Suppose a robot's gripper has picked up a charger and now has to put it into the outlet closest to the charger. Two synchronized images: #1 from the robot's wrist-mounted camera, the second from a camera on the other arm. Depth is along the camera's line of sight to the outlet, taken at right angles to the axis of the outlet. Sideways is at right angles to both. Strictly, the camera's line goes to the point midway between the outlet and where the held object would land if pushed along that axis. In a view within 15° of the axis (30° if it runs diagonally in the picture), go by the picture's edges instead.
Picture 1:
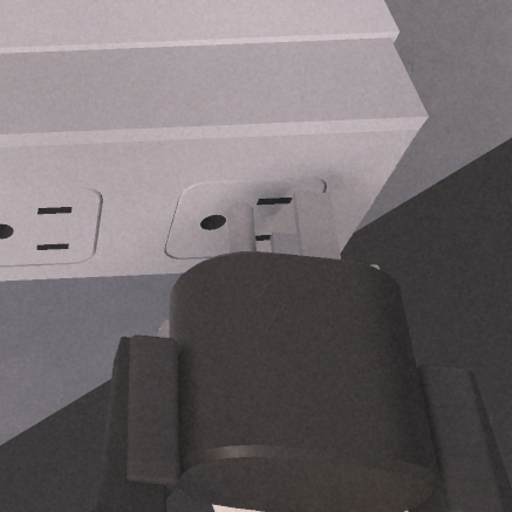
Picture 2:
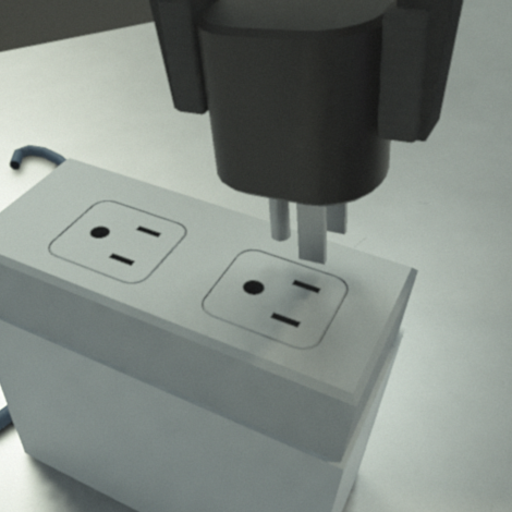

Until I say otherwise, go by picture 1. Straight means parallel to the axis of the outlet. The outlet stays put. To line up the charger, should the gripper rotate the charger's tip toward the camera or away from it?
Rotate the tip 4° toward the camera.
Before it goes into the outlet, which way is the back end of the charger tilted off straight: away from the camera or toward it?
The back end is tilted 4° toward the camera.
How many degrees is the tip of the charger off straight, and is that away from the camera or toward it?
4°, away from the camera
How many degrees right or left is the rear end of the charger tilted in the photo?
8° left.
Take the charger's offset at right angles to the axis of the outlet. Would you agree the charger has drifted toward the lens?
Yes
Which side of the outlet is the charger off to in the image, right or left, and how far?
Right, 5.9 mm
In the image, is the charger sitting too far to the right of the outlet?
Yes
